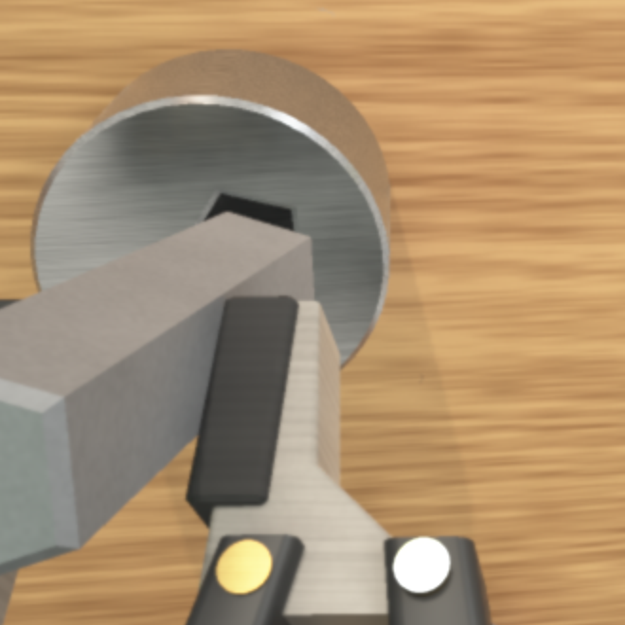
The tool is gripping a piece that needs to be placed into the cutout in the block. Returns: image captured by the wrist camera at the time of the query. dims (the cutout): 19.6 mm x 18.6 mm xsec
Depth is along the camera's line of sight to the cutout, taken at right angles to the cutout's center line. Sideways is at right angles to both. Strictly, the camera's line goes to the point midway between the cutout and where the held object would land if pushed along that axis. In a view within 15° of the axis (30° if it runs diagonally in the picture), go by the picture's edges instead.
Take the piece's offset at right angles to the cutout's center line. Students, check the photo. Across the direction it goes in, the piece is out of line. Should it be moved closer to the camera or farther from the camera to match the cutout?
Farther

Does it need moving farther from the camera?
Yes.

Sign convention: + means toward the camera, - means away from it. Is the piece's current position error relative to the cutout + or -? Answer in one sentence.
The error is +.

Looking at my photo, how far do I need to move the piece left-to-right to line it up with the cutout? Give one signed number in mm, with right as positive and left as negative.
-2.8 mm

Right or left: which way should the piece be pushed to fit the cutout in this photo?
It should be pushed to the left.

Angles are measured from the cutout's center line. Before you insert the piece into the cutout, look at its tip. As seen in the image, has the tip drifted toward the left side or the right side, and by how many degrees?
The right side, 13 degrees

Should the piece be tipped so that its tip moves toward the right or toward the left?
Its tip should move toward the left.

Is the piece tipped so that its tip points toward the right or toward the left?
Its tip points toward the right.

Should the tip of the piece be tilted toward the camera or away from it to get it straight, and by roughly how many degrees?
Toward the camera, 8°

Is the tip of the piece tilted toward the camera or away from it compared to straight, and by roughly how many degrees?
Away from the camera, 8°
